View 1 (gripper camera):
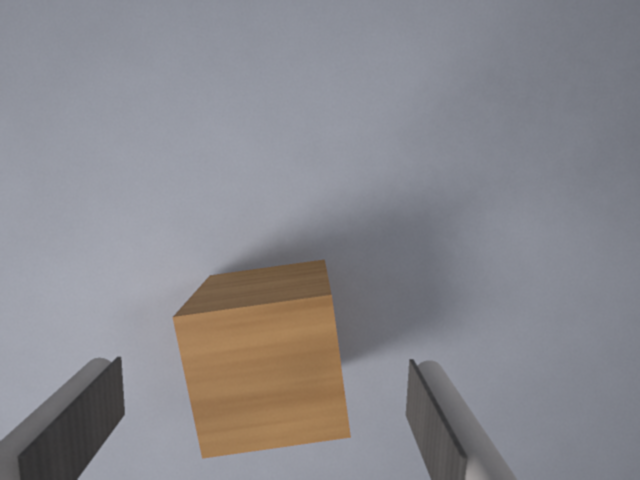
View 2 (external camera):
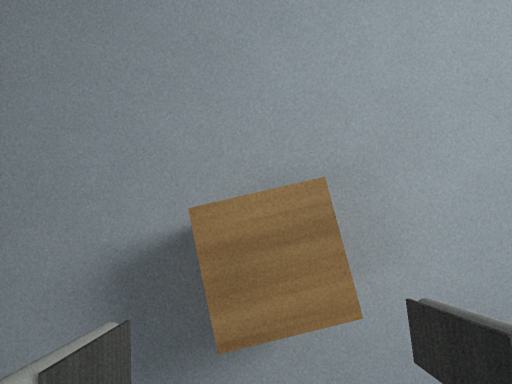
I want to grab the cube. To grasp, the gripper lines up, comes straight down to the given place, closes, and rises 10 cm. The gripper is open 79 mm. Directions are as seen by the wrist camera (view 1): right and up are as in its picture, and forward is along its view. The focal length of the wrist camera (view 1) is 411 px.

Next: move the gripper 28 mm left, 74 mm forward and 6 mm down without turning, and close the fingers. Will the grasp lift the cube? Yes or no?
No
